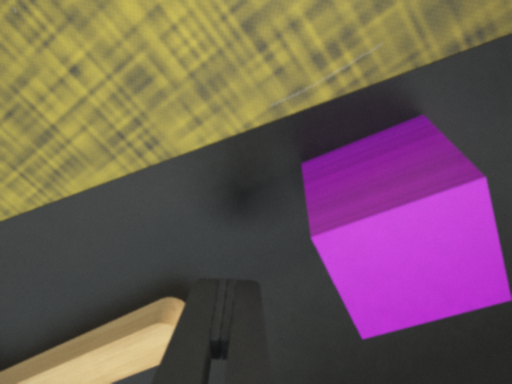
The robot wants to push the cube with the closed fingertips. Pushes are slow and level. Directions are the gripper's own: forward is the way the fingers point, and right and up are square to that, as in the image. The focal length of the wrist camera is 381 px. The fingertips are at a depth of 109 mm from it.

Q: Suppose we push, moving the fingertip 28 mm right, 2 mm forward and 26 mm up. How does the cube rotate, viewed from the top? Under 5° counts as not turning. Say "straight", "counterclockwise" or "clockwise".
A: clockwise

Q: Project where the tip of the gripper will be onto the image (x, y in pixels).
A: [337, 215]

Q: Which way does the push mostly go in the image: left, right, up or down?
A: right
